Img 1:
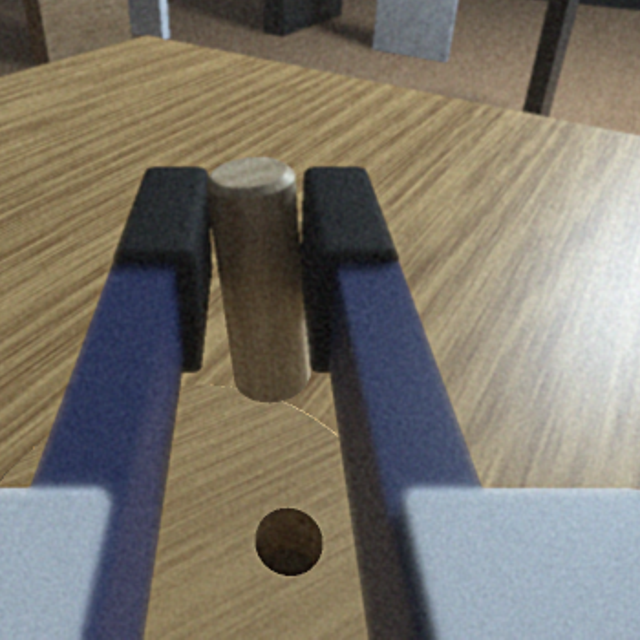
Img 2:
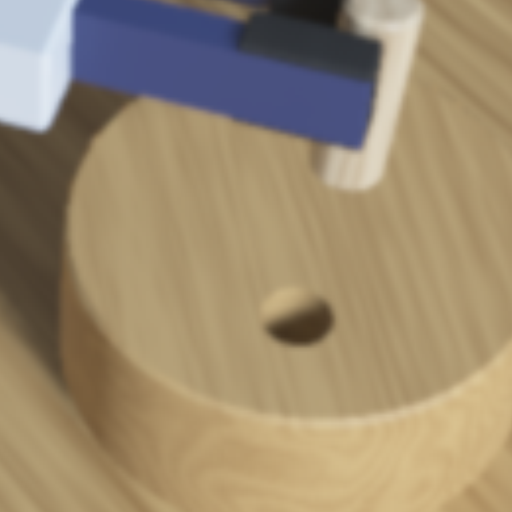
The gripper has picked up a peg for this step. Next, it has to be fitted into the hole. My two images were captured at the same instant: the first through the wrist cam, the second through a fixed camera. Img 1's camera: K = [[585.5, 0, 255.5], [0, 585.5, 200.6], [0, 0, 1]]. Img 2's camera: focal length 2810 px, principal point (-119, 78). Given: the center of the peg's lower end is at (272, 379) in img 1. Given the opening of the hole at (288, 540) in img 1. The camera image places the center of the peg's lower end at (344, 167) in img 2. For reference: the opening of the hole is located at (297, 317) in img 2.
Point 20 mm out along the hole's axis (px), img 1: (292, 471)
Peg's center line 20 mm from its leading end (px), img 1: (260, 275)
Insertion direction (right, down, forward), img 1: [0.00, 0.87, 0.50]
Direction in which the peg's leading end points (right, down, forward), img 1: [0.10, 0.89, 0.44]
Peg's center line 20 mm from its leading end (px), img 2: (366, 78)
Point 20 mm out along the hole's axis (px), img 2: (305, 244)
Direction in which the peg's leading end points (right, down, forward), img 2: [-0.06, 0.72, 0.69]
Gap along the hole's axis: 37.4 mm
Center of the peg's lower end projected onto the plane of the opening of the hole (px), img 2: (326, 308)
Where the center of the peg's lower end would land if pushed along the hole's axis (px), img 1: (269, 517)
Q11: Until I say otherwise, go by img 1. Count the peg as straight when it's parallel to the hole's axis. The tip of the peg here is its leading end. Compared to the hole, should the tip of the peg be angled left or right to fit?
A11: Left.
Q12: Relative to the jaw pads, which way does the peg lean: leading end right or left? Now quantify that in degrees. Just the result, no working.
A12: Right, 6°
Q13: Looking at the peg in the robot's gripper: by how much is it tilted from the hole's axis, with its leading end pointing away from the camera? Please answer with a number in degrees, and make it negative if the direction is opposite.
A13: -3
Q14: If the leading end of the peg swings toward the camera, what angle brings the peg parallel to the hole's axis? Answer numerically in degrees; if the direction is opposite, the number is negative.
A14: -3
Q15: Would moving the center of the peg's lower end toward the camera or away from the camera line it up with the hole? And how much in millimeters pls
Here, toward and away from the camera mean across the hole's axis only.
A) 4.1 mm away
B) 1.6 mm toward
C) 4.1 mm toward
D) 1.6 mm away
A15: C
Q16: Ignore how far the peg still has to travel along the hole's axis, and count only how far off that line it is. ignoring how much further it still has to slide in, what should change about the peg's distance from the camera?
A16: make it closer
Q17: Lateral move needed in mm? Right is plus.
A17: 3.8 mm
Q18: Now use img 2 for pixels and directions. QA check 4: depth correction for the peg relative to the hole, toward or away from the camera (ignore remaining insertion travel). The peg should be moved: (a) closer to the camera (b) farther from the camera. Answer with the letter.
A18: a
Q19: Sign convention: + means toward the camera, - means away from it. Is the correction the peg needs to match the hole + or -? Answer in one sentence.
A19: The correction is +.
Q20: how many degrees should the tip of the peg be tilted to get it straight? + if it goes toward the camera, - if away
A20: -5°
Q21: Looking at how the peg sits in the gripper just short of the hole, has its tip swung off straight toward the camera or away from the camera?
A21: Its tip has swung 5° toward the camera.
